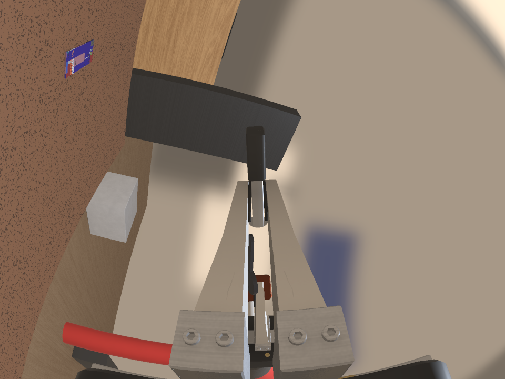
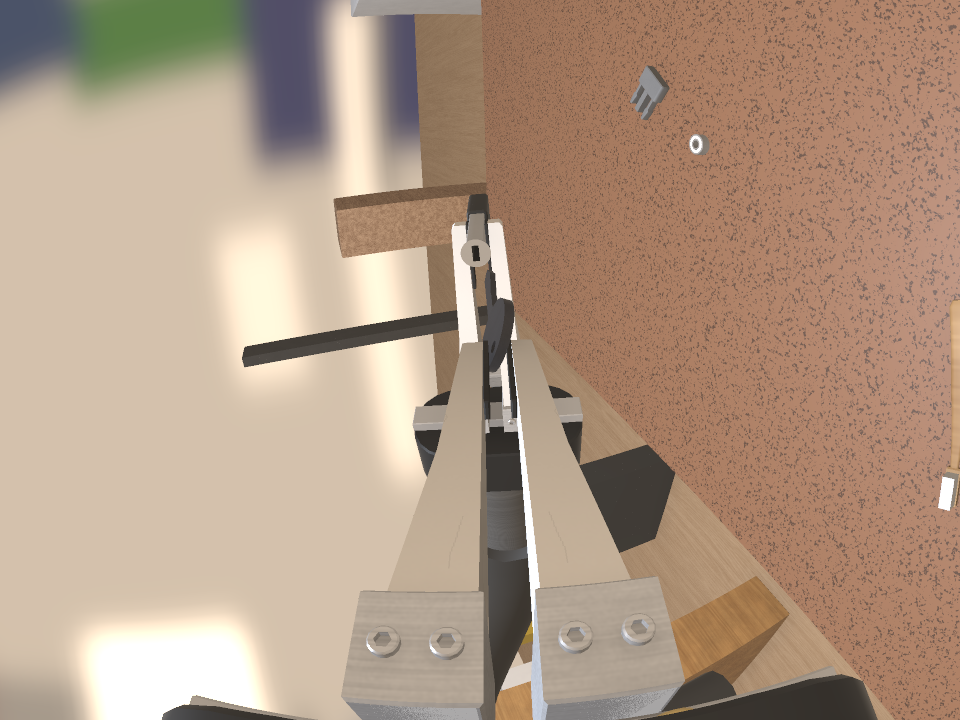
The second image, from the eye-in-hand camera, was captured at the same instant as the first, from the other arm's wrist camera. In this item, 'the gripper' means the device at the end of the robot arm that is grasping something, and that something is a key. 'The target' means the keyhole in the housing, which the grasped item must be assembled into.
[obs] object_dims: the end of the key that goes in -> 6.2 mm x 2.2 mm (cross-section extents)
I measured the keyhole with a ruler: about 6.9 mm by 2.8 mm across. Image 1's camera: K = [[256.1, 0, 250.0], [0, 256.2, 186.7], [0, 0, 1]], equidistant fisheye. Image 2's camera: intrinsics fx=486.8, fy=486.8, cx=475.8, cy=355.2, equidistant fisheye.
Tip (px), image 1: (250, 234)
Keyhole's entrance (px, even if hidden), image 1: (258, 221)
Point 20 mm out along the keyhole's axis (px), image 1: (258, 244)
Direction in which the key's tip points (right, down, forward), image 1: [0.02, -0.87, -0.50]
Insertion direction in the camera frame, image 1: [-0.04, -0.85, -0.52]
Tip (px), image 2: (489, 272)
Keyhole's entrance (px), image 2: (475, 253)
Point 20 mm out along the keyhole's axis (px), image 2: (474, 275)
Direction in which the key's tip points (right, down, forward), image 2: [-0.03, -0.60, 0.80]
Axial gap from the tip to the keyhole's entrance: 5.9 mm
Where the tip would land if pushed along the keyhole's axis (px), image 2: (489, 265)
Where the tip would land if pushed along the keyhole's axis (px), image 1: (250, 227)
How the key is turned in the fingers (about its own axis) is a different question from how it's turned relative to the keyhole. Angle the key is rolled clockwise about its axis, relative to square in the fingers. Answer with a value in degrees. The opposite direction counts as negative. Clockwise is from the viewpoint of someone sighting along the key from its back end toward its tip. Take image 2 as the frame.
+21.6
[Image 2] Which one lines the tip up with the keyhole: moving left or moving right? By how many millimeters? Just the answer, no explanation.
Left, 5.7 mm
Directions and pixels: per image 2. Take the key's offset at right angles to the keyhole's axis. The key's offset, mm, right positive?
5.7 mm
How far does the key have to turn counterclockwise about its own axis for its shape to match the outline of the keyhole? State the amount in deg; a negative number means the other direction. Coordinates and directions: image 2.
+23.4
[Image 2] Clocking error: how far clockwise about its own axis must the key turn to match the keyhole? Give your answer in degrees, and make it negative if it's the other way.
-23.4
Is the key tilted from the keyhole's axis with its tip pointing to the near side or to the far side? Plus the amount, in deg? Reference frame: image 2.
Near side, 0.8 deg
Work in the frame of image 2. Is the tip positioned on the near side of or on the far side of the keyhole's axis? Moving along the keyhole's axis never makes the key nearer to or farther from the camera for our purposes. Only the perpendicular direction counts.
Far side
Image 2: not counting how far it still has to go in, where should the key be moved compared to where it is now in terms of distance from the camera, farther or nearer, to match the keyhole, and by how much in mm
nearer, 5.3 mm
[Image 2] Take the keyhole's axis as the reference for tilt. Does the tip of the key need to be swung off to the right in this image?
Yes.
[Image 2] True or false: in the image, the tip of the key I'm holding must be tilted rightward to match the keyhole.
True
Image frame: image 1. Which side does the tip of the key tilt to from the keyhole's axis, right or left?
Right
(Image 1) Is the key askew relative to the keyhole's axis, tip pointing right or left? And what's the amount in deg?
Right, 3.4 deg
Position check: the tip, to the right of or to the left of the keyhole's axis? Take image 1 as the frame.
Left
